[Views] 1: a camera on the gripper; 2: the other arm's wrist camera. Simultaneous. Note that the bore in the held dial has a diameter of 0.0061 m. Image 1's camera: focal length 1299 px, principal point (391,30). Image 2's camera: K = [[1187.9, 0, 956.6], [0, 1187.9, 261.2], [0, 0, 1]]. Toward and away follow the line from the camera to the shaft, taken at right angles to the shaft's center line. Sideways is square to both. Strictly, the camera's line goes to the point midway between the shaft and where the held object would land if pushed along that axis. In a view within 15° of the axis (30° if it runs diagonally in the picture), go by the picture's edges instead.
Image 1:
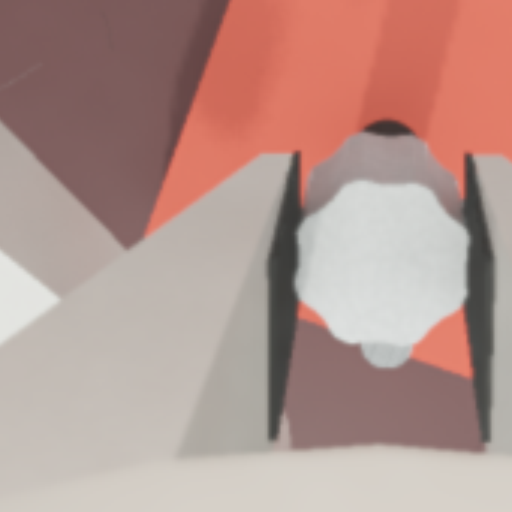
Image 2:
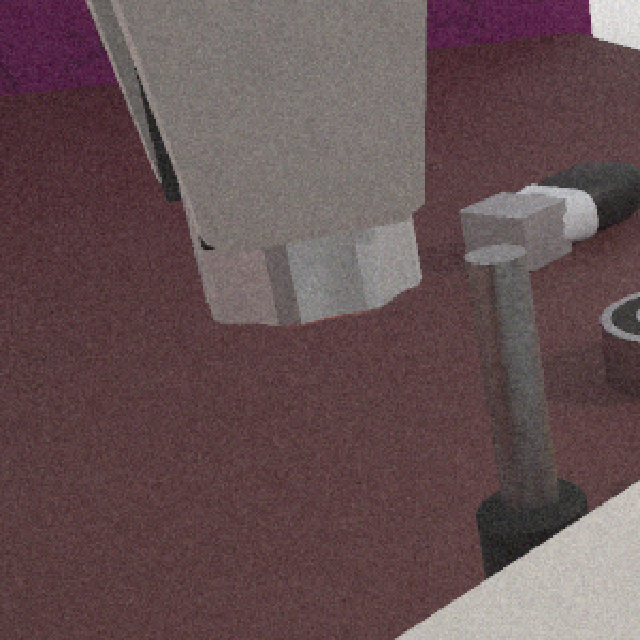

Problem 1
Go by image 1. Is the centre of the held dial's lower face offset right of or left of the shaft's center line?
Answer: Left
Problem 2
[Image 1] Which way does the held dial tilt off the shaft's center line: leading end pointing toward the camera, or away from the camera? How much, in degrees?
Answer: 0°
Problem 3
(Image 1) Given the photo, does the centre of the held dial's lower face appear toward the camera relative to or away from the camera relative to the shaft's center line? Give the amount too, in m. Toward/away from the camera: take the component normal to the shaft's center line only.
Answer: Toward, 0.0163 m
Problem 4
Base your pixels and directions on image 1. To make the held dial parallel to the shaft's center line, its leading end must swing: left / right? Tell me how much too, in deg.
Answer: 0°
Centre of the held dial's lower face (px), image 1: (381,206)
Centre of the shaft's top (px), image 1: (387,344)
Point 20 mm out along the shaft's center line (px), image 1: (387,434)
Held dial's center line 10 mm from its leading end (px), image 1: (382,238)
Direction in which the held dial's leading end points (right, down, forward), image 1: [-0.01, -0.20, 0.98]
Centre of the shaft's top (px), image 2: (495,254)
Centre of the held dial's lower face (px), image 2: (317,292)
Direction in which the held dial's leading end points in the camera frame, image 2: [0.01, 0.94, 0.33]
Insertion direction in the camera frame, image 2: [0.00, 0.94, 0.34]
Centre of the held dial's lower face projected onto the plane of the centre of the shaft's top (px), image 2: (318,295)
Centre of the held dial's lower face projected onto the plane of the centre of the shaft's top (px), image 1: (381,205)
